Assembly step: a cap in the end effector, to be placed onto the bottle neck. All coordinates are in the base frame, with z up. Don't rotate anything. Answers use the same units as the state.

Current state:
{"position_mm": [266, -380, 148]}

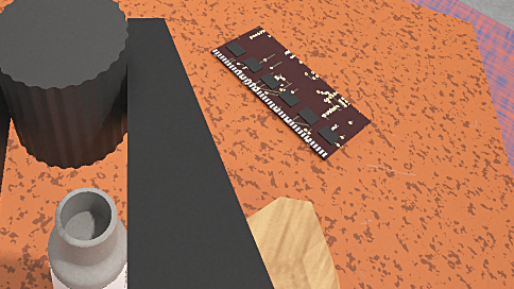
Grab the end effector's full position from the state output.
[266, -380, 148]
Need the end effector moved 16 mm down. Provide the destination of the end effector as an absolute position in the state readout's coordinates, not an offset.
[266, -380, 132]
